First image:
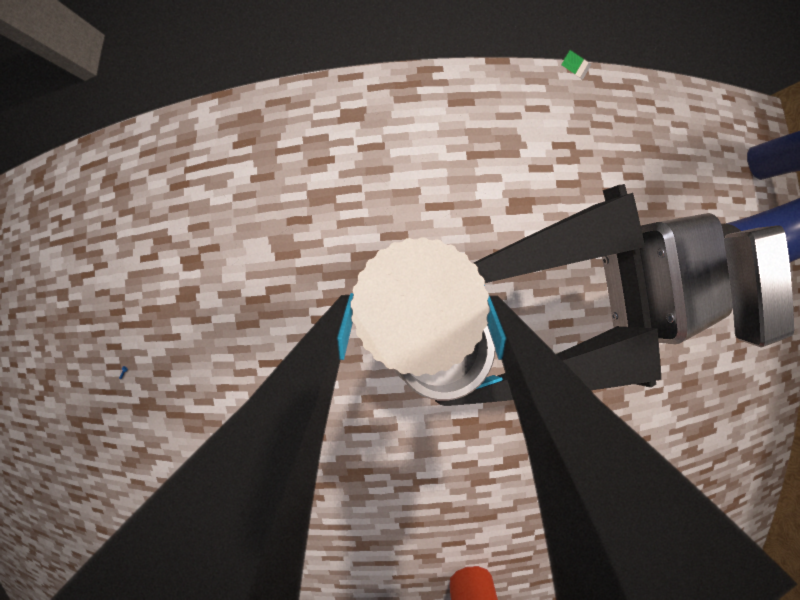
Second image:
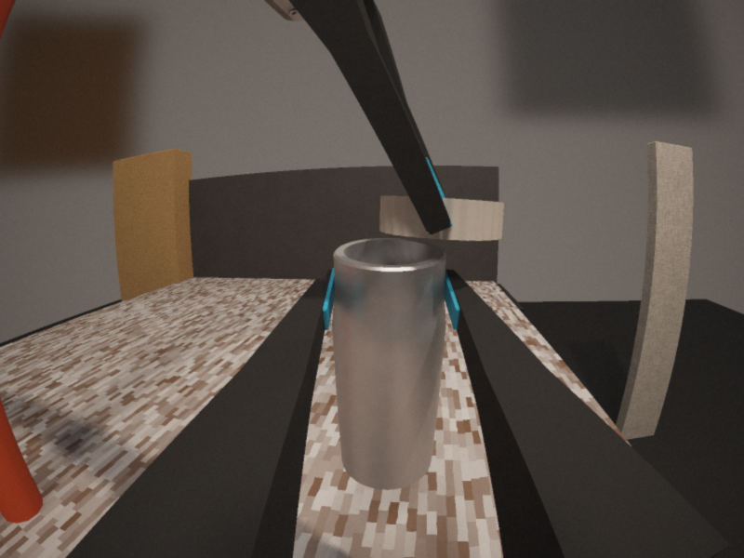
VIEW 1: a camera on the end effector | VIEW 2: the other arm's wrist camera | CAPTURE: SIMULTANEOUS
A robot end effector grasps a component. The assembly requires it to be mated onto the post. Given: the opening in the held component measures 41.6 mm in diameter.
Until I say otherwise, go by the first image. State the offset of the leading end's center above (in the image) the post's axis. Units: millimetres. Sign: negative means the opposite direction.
17

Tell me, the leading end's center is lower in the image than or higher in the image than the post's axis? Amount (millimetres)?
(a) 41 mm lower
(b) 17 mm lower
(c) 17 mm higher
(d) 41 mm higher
c

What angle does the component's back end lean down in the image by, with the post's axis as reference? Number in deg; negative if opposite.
-0.3

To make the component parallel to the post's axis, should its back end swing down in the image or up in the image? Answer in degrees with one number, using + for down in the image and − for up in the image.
0.3

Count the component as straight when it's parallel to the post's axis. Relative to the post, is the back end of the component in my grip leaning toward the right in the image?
No

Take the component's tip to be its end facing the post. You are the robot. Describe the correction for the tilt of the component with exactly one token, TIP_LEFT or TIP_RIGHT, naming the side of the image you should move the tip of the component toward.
TIP_LEFT

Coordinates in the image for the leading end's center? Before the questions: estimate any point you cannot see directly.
(419, 305)

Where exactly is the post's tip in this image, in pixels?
(447, 350)

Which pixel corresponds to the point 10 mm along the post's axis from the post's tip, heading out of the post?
(453, 354)

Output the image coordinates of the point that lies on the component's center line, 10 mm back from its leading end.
(420, 306)

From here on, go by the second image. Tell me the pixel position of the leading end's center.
(440, 233)

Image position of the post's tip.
(389, 250)

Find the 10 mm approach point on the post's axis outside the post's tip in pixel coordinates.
(390, 223)

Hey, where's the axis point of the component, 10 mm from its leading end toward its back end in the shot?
(442, 206)

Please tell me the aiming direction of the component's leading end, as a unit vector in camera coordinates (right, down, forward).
[-0.03, 0.98, 0.20]

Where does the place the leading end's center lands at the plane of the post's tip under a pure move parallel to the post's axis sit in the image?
(440, 245)

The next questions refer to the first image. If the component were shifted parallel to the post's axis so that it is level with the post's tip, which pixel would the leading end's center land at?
(417, 305)
